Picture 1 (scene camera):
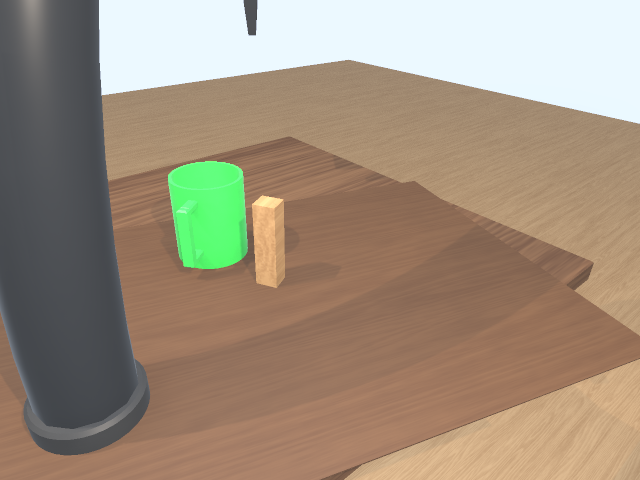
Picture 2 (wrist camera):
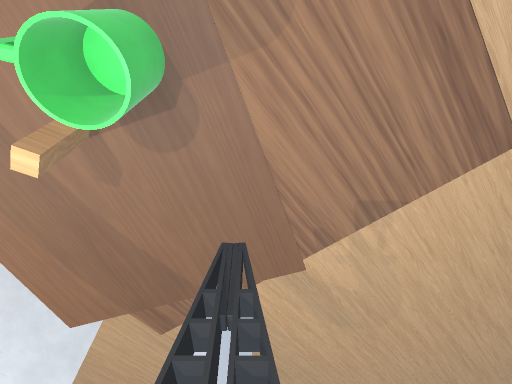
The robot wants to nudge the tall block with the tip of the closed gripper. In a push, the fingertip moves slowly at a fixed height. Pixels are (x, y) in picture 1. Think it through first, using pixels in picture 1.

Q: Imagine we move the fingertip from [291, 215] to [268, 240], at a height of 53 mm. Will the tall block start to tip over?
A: Center of mass: [269, 242]
The push is 53 mm up, and the edge of the base is 12 mm past the center of mass.
Tipping takes table friction over about 0.2, and most tables have more.
Answer: Yes
